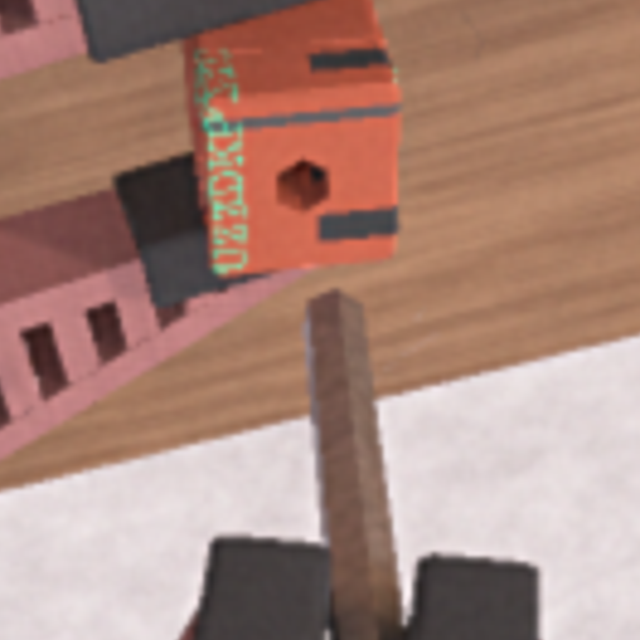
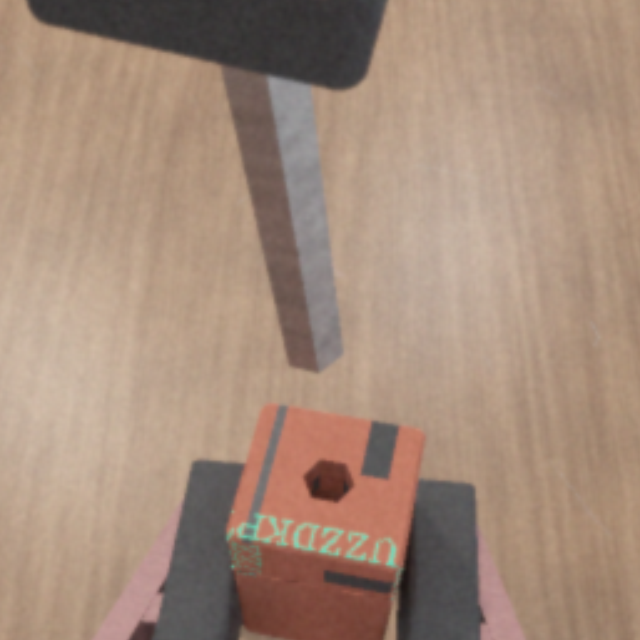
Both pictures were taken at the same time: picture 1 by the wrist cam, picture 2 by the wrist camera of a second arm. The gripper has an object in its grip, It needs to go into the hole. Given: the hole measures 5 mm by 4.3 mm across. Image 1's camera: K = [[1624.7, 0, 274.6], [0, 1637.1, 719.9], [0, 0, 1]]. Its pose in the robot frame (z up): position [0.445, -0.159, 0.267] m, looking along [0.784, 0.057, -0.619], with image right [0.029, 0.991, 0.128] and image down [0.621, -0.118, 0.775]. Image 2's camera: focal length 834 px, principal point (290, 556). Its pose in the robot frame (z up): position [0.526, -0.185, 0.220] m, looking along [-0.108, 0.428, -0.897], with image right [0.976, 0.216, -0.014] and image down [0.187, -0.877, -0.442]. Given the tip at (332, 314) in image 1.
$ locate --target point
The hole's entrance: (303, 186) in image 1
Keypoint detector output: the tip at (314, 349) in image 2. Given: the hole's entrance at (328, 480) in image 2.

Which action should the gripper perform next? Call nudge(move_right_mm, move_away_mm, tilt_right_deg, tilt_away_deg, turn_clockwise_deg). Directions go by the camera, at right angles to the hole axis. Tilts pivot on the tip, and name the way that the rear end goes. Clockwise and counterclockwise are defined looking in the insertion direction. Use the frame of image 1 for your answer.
nudge(-0.1, 1.5, 4, 7, -8)
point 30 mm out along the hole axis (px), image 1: (360, 439)
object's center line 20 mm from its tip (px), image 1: (351, 486)
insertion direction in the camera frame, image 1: [-0.12, -0.78, 0.62]
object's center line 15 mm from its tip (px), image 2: (285, 188)
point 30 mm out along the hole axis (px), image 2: (341, 222)
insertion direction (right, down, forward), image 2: [0.02, 0.43, 0.90]
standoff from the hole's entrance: 18 mm
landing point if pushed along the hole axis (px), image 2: (312, 479)
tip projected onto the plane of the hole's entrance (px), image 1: (300, 169)
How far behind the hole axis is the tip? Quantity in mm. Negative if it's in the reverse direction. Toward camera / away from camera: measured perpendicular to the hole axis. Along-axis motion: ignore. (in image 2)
0
